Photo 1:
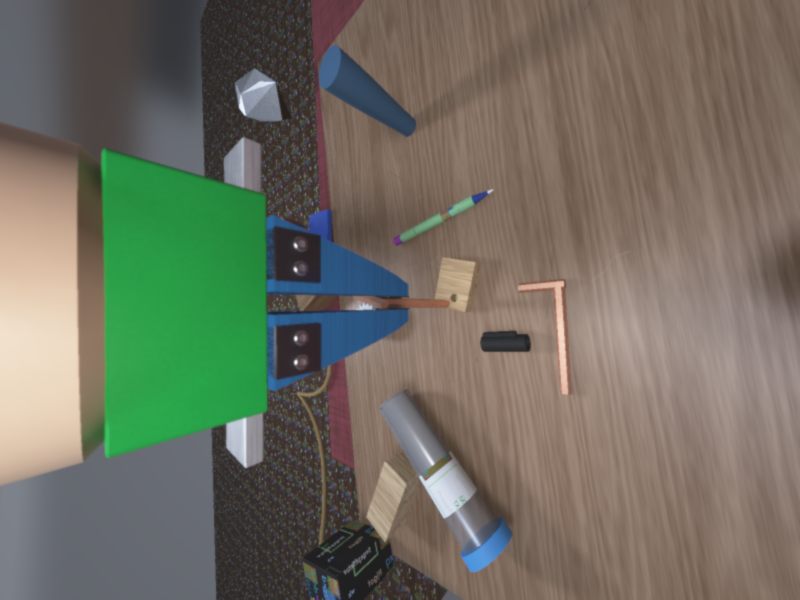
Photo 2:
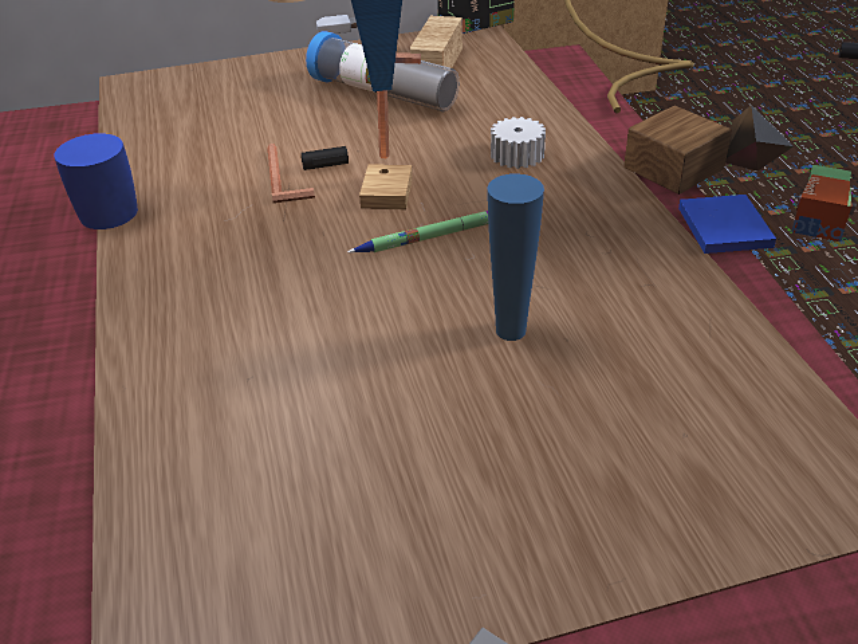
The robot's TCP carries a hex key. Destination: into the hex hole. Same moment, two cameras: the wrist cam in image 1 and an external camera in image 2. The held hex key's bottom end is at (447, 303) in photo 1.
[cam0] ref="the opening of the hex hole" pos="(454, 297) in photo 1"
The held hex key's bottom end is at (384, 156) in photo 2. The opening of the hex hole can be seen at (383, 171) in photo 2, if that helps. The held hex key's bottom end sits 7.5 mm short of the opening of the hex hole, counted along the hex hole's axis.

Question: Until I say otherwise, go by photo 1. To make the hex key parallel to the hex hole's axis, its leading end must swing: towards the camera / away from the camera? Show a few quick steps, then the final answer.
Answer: If it were straight, the hex key would be seen about 32° from end-on
It's seen about 34° from end-on
Its back end leans 34 - 32 = 2° away from the camera, so its leading end points towards the camera
Final answer: away
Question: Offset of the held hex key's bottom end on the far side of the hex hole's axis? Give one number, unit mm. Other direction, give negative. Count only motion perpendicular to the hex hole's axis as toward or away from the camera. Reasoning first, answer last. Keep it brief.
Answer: Photo 1: leading end at (447, 303), hex hole at (454, 297)
Photo 2: leading end at (384, 156), hex hole at (383, 171)
Let g be the gap along the axis, d the offset away from photo 1's camera, and s the offset downward in photo 1
s ≈ 4.4 mm
In photo 1 it looks 4.7 mm out along the axis: 0.5 g + 0.86 d - 0.02 s = 4.7
In photo 2 it looks 8.7 mm out along the axis: 0.86 g + 0.02 d + 0.5 s = 8.7
Solving: g = 7.5 mm, d = 1.2 mm
Final answer: +1.2
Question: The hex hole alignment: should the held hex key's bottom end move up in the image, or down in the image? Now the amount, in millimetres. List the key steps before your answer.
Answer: Leading end at (447, 303), hex hole at (454, 297)
Gap along the axis ≈ 7.5 mm
Pushed straight in, it lands at (452, 303)
Its miss has a component of 6.1 px down in the image
Scale that way ≈ 1.39 px/mm
Offset = 6.1 / 1.39 = 4.4 mm
Final answer: 4.4 mm up
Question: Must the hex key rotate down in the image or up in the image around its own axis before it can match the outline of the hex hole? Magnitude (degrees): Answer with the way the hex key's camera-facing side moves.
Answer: Hard to tell from this view: probably between 10° up and 22° down. A closer look or another angle would help.
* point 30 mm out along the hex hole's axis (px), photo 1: (429, 297)
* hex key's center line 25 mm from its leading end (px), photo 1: (424, 303)
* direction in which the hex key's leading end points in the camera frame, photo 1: [0.69, 0.01, 0.72]
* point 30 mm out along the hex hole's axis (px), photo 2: (380, 126)
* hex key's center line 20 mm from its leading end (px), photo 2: (383, 126)
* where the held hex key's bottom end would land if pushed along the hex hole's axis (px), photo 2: (385, 167)
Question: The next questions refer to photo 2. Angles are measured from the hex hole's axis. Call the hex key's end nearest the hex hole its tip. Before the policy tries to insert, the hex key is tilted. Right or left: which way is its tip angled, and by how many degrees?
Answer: Left, 2 degrees
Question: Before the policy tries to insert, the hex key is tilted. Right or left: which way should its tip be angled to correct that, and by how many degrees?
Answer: Right, 2 degrees
